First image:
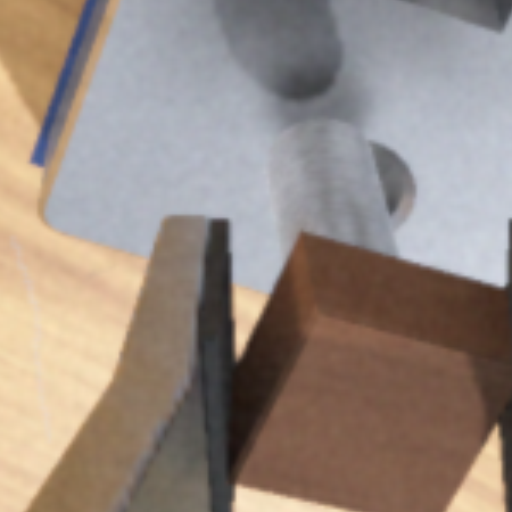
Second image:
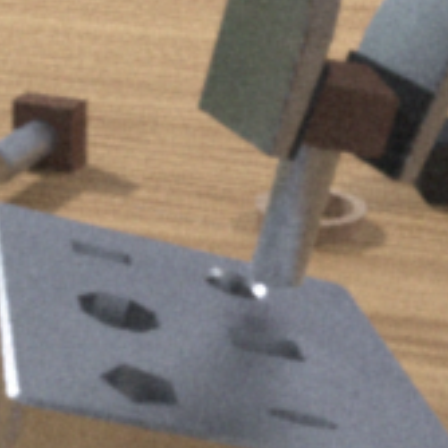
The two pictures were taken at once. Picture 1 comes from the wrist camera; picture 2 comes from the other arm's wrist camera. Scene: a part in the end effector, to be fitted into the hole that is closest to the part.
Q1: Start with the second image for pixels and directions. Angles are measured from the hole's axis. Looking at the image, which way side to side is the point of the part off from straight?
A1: Right

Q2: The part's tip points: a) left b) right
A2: b

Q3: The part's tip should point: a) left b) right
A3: a

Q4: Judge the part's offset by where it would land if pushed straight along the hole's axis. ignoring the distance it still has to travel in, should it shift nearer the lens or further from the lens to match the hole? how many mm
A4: further from the lens, 3 mm

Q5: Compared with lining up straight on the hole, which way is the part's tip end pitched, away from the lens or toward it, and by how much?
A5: Away from the lens, 4°

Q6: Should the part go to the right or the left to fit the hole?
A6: It should go to the left.
